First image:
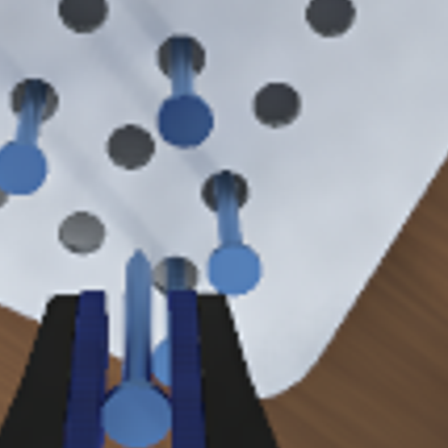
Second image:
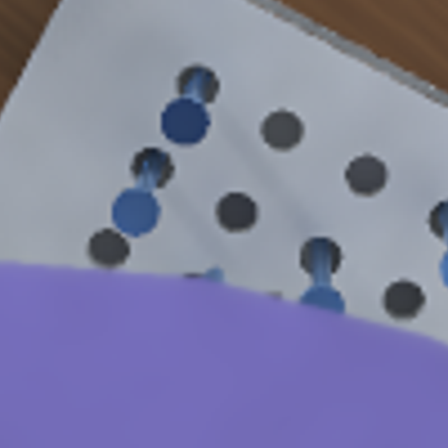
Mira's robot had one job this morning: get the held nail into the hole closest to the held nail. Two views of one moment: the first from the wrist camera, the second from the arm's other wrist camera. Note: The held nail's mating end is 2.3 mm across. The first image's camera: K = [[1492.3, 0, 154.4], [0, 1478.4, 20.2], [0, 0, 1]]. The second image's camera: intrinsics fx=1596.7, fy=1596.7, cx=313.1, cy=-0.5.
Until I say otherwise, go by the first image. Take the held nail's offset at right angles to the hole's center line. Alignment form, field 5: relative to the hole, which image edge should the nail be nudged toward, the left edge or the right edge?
Left edge
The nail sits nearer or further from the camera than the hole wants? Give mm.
Further, 1 mm.
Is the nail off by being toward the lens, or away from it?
Away from the lens, 1 mm.
